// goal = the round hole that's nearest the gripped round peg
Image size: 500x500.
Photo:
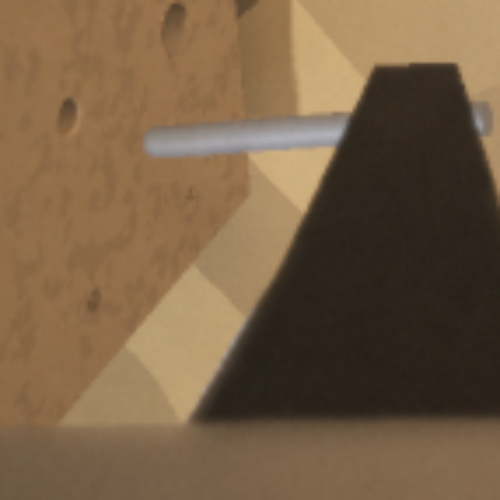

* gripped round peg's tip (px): (145, 143)
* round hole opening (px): (69, 117)
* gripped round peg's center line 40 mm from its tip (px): (427, 122)
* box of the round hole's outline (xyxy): [59, 99, 79, 135]
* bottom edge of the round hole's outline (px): (66, 135)
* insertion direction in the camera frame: [-0.95, -0.10, 0.29]
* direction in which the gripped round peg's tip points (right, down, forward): [-0.92, 0.11, 0.37]
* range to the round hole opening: 18.5 cm
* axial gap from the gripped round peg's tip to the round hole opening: 10.3 mm
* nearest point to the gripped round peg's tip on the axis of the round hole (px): (139, 128)
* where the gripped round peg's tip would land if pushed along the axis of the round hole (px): (76, 132)
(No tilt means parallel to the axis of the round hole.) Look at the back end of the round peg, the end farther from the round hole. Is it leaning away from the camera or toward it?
Toward it
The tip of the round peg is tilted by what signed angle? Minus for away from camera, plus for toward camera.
-6.9°
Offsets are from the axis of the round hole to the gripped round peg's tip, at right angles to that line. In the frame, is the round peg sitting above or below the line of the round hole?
Below
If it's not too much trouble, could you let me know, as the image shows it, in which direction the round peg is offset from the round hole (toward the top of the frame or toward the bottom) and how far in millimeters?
Toward the bottom of the frame, 1.8 mm
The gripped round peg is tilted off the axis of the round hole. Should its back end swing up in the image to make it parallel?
no
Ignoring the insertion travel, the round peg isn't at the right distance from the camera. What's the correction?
Bring it closer to the camera.
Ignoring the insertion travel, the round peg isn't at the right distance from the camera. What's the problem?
It's too far from the camera.
